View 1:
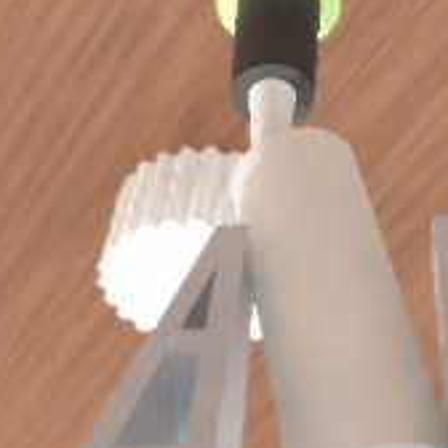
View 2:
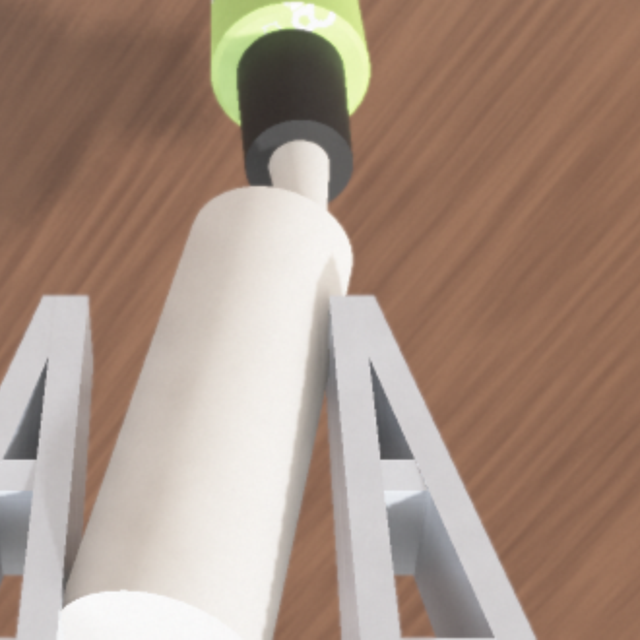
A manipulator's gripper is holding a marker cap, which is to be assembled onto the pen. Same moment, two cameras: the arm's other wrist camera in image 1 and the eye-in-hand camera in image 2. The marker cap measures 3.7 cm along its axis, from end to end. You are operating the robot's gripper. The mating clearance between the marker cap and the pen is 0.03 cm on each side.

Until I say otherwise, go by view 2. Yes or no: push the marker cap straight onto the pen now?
No. Swing the marker cap's tail end 13 degrees to the right and 4 degrees nearer to the camera, pivoting on its leading end. Move the marker cap 0.27 cm to the right. Then push it straight on.

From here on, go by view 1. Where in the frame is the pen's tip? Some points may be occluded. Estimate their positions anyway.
(267, 165)

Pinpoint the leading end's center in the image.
(294, 176)

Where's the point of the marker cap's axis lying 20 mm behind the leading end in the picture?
(335, 330)

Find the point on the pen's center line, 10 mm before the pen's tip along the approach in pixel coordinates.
(262, 245)

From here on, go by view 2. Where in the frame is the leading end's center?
(271, 248)

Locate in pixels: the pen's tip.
(305, 237)

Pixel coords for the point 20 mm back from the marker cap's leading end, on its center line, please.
(216, 444)

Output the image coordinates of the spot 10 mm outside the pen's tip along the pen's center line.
(313, 318)

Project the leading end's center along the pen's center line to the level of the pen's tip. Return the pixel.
(270, 236)

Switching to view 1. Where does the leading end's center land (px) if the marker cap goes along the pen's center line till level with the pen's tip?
(294, 165)
